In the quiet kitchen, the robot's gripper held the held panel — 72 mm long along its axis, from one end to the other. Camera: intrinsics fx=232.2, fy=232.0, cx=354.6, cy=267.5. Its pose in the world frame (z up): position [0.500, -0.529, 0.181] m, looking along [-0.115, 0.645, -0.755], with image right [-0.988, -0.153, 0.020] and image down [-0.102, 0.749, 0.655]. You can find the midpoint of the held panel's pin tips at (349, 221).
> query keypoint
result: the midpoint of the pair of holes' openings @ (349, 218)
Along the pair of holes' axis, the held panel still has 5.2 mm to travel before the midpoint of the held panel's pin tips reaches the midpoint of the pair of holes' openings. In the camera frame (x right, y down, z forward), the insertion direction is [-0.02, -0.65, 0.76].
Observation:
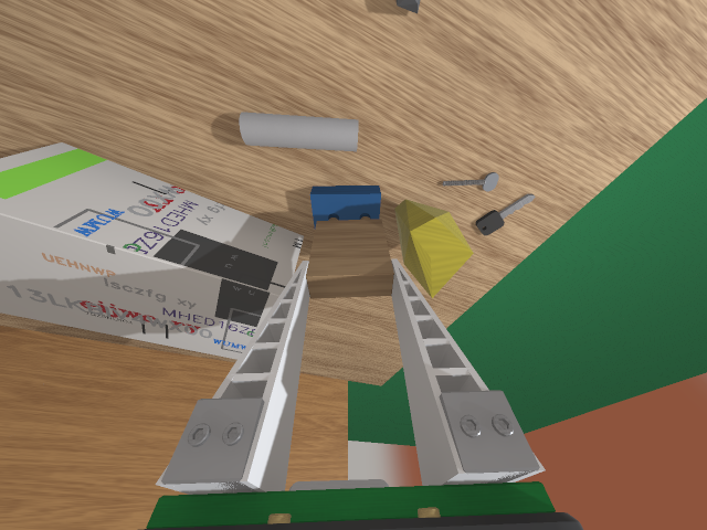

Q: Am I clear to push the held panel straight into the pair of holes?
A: Yes. It's lined up and straight, so push it straight in.
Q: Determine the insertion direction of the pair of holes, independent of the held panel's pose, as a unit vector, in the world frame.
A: [0.00, 0.00, -1.00]
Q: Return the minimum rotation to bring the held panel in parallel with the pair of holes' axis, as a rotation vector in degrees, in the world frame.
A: [-1, 0, 0]
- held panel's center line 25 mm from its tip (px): (349, 239)
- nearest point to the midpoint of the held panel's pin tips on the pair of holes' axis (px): (349, 221)
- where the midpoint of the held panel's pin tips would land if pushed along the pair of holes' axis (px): (349, 218)
